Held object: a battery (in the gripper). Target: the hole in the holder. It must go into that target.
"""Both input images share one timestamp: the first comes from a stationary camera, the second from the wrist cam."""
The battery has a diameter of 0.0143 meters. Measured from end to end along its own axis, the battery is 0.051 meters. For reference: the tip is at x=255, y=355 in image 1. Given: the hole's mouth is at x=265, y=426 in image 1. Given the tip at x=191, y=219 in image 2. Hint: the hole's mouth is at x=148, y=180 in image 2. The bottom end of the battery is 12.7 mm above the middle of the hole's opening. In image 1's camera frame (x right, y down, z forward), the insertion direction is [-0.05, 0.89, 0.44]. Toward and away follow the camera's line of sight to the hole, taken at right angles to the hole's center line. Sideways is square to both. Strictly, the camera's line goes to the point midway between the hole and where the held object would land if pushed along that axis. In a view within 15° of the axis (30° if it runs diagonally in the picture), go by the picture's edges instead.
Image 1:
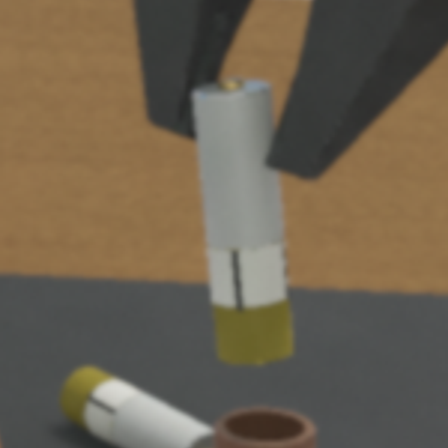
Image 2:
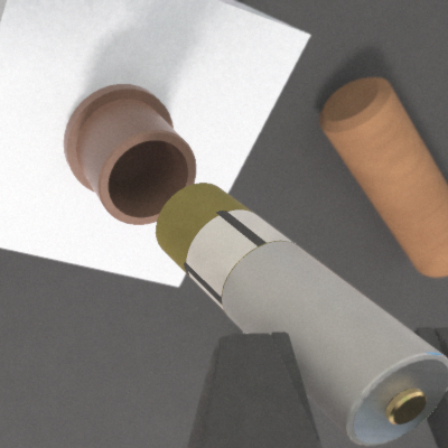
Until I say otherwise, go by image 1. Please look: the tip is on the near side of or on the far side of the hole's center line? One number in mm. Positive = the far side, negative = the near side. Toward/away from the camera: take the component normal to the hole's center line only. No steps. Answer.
4
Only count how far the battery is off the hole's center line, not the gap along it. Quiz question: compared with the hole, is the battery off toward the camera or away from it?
Away from it
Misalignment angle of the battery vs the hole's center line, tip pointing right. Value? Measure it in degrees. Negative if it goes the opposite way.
7
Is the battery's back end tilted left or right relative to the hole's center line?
Left
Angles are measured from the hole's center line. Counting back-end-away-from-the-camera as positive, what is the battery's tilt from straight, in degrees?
4 degrees
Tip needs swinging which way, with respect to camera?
Away from the camera.
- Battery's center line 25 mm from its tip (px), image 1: x=244, y=224
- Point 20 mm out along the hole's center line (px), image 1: x=269, y=326
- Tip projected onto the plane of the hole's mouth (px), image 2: x=167, y=190
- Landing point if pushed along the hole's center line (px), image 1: x=253, y=417
